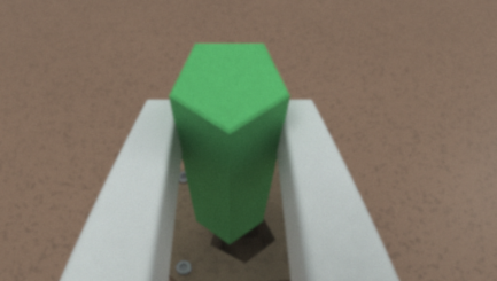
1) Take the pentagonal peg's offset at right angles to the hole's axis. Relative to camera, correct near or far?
Near
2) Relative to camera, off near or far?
Far
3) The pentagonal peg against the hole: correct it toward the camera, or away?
toward the camera
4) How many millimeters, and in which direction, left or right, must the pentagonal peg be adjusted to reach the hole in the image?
3.3 mm, right
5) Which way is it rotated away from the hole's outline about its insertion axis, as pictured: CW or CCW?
CW
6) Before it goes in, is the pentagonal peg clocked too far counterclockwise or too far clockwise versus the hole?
clockwise
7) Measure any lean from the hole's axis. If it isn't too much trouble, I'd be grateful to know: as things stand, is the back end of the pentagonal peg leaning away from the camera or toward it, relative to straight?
Toward
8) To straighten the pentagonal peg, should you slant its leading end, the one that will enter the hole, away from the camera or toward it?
toward
